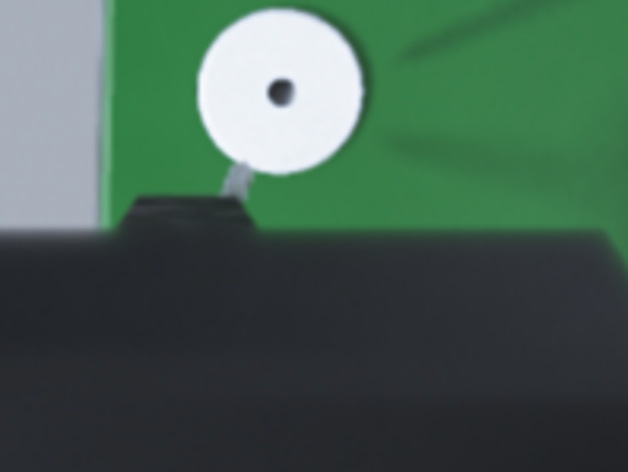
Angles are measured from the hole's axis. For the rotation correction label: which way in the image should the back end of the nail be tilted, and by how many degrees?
Right, 13°
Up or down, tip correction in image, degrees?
Down 5°
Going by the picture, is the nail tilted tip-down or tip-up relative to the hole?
tip-up
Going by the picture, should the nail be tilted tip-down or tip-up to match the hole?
tip-down
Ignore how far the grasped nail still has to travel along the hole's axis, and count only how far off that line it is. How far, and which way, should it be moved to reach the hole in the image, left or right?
5 mm right
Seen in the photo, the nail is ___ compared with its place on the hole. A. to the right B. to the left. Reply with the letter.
B
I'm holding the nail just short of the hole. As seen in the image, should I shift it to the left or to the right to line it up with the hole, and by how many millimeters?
To the right, 5 mm
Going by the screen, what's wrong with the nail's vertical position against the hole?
It's low
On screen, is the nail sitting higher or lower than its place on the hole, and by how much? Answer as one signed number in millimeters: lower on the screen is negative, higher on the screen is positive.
-4 mm
